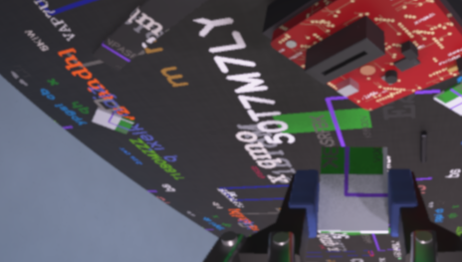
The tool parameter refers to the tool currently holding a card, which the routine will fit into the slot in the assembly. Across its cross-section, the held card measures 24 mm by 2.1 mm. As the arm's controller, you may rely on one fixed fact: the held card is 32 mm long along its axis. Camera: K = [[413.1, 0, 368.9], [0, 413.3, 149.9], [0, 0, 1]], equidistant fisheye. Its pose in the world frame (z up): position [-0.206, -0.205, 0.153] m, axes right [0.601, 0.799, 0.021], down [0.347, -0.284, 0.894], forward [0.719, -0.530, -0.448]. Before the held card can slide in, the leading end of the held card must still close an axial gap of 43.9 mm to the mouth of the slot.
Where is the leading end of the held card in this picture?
(354, 147)
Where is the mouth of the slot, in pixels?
(343, 63)
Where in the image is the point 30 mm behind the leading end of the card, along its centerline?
(353, 226)
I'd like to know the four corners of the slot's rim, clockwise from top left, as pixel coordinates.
(320, 73), (364, 50), (368, 53), (324, 75)
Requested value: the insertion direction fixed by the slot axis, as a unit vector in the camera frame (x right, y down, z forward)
[-0.02, -0.89, 0.45]
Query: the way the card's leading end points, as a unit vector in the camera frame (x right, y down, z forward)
[0.00, -0.90, 0.43]
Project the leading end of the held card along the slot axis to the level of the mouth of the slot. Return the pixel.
(354, 55)
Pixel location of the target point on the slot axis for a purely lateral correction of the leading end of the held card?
(342, 154)
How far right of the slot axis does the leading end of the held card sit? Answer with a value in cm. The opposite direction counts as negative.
0.45
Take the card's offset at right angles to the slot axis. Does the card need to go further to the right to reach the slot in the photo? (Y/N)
N
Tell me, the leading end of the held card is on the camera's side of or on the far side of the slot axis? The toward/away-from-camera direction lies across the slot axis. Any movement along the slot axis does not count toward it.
camera's side
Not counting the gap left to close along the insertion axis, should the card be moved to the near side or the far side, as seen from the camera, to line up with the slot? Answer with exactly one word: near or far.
far
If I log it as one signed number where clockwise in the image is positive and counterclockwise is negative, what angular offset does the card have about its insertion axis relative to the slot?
38°
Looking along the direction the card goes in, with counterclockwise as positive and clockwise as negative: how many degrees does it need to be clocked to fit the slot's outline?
38°
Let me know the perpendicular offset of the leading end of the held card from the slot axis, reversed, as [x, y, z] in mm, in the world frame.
[1.5, -7.1, 0.0]
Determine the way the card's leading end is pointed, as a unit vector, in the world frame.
[0.00, 0.03, -1.00]
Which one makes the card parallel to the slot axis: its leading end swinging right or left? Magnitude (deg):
left, 1°
